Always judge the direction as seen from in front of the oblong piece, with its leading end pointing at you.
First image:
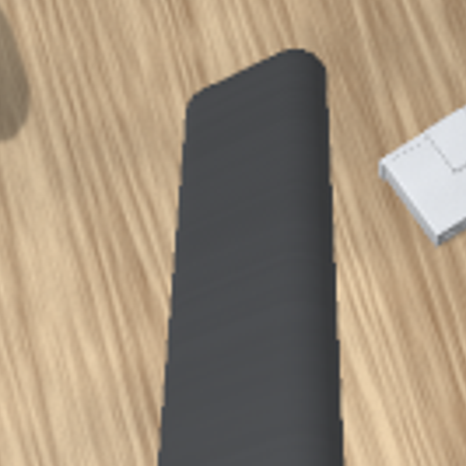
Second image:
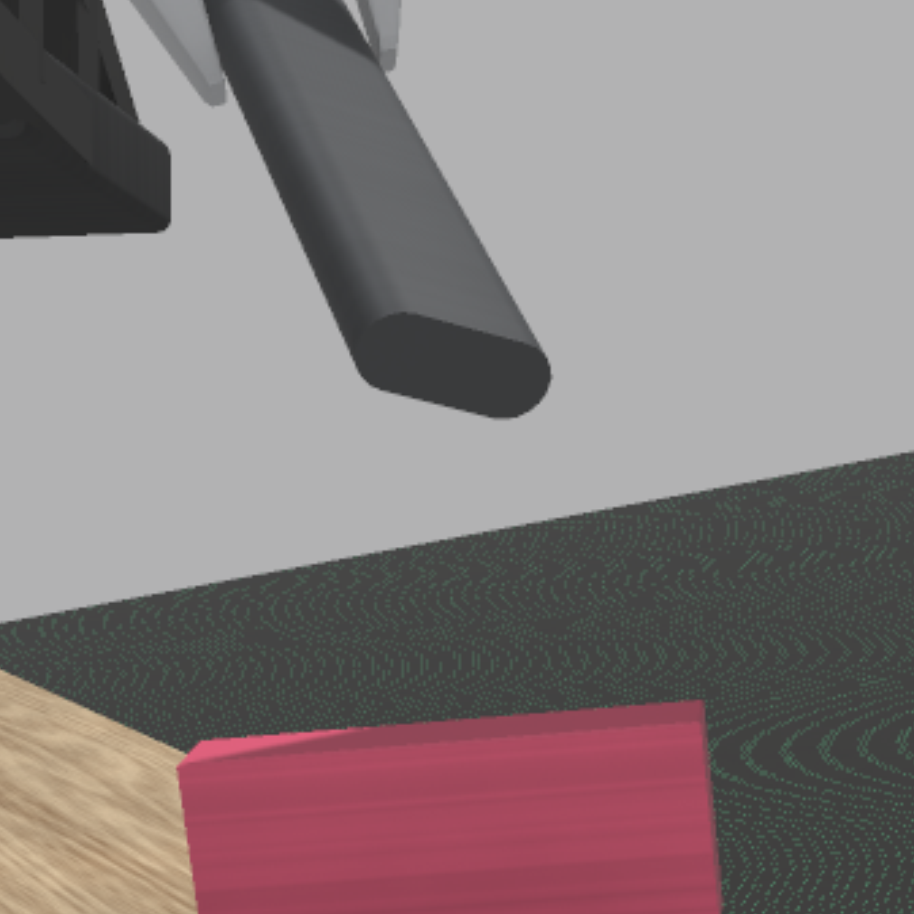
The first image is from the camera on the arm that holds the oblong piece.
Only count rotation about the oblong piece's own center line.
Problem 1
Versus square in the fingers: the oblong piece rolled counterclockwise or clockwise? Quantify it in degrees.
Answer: clockwise, 30 deg
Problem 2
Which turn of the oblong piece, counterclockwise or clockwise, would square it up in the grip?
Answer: counterclockwise
